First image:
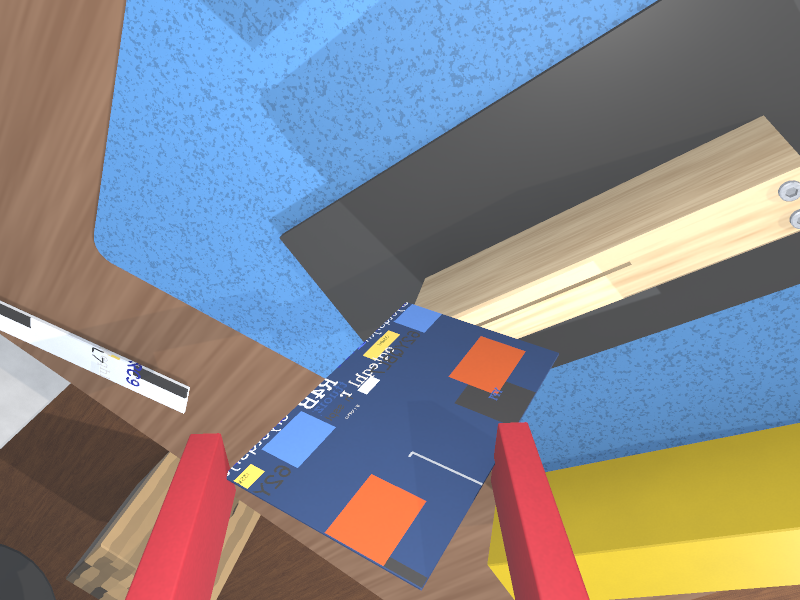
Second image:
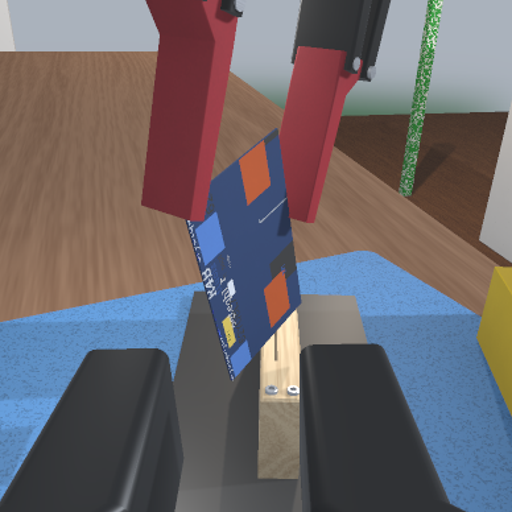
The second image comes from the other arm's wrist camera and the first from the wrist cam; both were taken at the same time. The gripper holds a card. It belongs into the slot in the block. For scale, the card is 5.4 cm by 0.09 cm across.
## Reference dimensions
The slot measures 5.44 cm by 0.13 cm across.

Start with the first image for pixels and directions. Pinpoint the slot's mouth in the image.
[547, 297]

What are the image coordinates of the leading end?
[478, 326]

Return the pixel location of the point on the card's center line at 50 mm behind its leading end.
[398, 424]

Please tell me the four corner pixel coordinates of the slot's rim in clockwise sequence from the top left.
[476, 324], [626, 262], [628, 266], [478, 327]

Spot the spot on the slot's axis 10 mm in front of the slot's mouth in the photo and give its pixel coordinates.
[545, 314]

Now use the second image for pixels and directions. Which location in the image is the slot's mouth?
[275, 329]

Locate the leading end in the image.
[267, 339]

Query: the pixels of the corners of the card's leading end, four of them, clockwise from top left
[298, 304], [300, 304], [234, 379], [232, 378]

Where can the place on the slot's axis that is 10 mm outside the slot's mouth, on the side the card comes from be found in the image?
[276, 311]

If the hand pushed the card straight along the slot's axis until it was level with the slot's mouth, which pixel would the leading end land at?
[267, 354]

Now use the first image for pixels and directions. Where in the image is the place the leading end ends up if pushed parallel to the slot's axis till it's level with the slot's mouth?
[481, 313]

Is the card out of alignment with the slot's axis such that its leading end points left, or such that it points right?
right

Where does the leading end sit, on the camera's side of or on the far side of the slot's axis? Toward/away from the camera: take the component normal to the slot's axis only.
far side

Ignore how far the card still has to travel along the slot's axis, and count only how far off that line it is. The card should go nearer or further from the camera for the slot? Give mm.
Nearer, 10 mm.

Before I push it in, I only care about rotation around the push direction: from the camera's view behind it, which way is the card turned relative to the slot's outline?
Clockwise

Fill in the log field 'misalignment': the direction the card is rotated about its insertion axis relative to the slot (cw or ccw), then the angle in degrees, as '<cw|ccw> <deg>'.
cw 36
